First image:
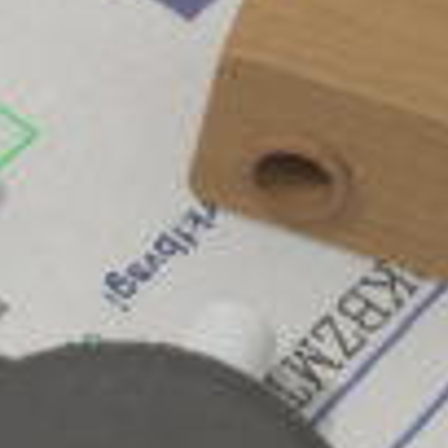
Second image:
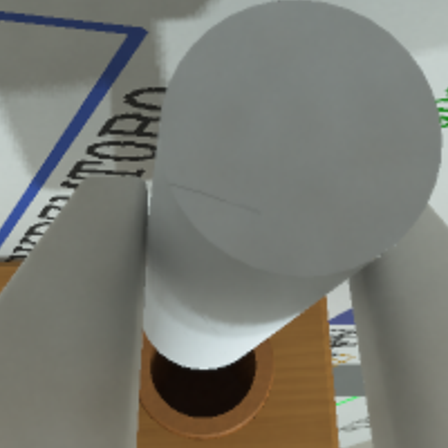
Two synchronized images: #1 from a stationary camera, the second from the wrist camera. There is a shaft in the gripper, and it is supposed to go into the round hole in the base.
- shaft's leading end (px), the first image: (235,334)
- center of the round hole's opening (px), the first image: (293,181)
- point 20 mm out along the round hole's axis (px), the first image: (266,252)
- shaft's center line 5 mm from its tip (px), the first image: (227,351)
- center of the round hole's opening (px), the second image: (203,364)
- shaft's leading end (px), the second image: (203,303)
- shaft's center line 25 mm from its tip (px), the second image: (218,278)
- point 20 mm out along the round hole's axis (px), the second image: (202,339)
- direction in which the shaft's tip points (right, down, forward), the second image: [-0.09, 0.20, 0.98]
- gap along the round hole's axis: 42 mm
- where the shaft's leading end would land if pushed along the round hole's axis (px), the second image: (203,364)
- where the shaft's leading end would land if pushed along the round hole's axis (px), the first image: (292,181)

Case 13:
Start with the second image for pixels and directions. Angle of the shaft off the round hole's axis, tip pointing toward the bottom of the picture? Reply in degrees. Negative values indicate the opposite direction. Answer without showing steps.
-7

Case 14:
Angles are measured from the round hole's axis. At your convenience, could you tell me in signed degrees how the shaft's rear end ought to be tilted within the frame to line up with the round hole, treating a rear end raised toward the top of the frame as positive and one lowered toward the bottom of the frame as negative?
+7°

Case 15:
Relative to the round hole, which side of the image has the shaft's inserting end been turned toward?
Left

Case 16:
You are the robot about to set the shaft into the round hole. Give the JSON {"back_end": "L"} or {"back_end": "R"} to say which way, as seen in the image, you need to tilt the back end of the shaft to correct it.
{"back_end": "L"}
